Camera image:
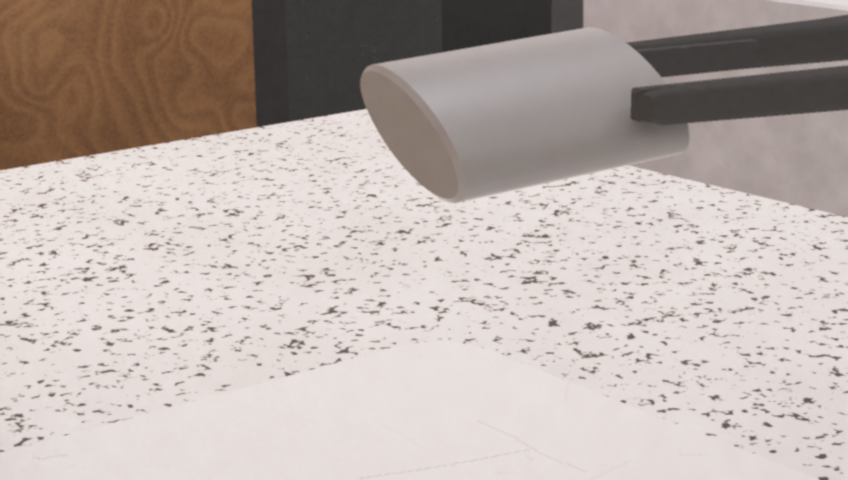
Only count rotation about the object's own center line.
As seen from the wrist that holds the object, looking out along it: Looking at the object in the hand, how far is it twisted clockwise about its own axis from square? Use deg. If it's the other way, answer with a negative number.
-23

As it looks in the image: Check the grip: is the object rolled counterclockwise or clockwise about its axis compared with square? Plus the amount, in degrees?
Clockwise, 23°

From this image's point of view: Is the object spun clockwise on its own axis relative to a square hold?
Yes
